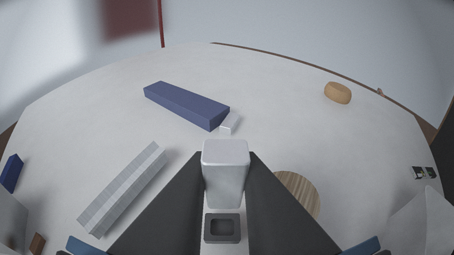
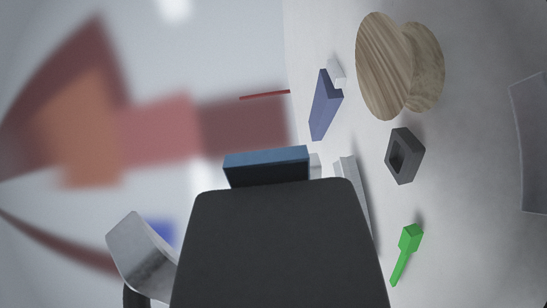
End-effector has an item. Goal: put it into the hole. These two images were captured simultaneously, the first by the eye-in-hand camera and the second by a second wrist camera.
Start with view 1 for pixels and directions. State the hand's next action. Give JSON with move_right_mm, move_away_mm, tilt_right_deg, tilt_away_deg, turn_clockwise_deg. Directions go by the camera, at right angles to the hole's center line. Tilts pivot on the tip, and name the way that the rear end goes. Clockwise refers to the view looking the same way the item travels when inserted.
{"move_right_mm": -0.4, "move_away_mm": -0.1, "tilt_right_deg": 0, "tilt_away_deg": 0, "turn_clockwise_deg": 0}
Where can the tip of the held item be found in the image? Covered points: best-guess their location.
(223, 198)
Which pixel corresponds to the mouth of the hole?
(222, 226)
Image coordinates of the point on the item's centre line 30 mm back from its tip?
(225, 163)
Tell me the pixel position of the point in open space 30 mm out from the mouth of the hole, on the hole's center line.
(222, 213)
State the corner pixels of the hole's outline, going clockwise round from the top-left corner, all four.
(210, 218), (234, 218), (234, 235), (209, 235)
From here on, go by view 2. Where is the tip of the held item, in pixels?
(319, 169)
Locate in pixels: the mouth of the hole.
(396, 157)
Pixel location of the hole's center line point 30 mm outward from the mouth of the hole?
(355, 164)
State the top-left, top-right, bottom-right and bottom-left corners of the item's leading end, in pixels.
(317, 152), (322, 166), (321, 186), (316, 172)
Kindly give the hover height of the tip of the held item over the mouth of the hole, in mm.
52 mm
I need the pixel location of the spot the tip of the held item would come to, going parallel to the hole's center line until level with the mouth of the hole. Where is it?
(396, 156)
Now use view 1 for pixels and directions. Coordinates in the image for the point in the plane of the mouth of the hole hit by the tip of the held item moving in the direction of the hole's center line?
(222, 226)
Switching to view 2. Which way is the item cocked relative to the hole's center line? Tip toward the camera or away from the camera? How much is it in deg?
0°
